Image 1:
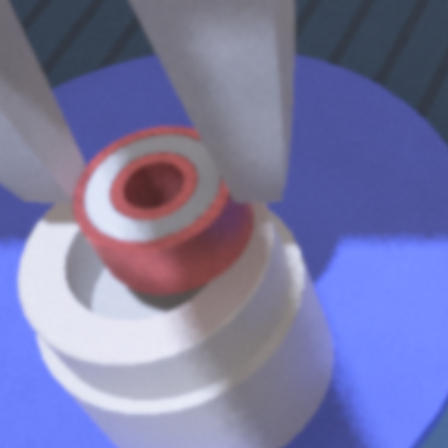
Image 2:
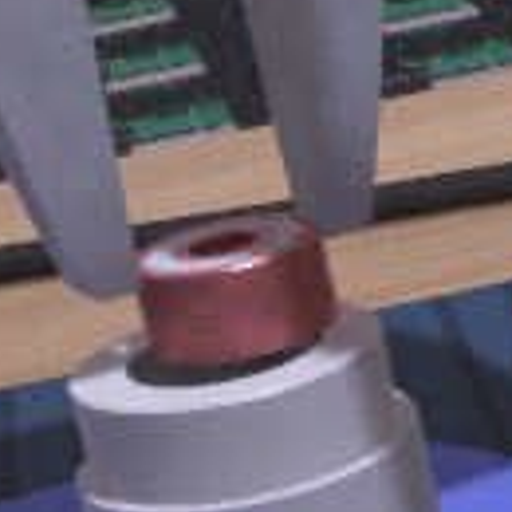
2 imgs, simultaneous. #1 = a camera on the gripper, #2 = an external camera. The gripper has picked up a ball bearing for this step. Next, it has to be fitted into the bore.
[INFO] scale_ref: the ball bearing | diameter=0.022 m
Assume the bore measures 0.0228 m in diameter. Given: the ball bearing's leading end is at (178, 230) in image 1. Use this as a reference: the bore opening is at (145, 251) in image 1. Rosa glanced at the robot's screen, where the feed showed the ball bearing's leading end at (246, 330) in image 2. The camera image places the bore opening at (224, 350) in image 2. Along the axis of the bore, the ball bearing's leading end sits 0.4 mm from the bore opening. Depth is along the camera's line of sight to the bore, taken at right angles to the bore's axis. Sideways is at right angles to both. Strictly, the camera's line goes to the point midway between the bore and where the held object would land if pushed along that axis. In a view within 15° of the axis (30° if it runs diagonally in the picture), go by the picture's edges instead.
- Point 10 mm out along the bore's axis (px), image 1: (120, 210)
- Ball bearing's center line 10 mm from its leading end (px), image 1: (154, 187)
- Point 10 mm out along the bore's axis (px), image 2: (203, 266)
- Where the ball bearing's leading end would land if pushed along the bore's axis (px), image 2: (247, 334)
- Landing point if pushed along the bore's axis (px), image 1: (178, 232)
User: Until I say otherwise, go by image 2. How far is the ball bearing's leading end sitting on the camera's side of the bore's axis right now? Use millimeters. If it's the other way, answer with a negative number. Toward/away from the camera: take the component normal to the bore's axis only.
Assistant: -4.4
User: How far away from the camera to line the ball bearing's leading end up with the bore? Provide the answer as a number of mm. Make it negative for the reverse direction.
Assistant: -4.4
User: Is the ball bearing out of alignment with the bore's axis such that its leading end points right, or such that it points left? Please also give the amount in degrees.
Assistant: Right, 1°
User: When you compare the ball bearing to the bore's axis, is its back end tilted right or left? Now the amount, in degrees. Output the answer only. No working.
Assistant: Left, 1°
